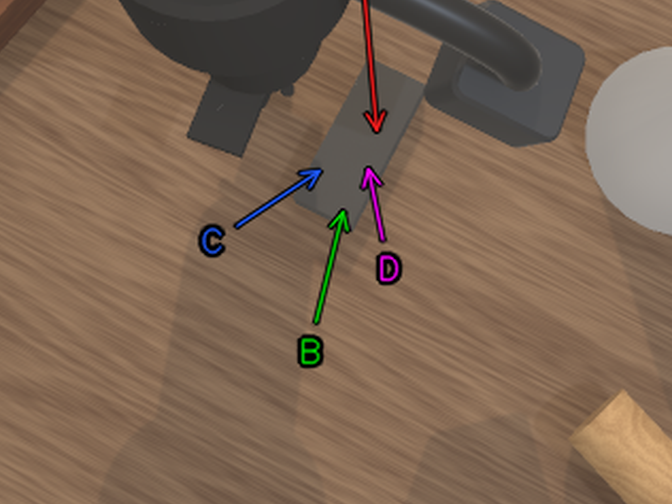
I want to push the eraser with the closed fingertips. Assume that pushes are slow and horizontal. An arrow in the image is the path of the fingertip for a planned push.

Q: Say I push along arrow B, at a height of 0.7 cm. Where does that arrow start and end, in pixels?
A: From (316, 322) to (343, 212)

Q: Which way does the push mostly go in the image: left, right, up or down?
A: up

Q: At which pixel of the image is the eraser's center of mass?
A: (360, 144)

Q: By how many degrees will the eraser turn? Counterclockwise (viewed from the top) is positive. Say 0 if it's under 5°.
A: 0
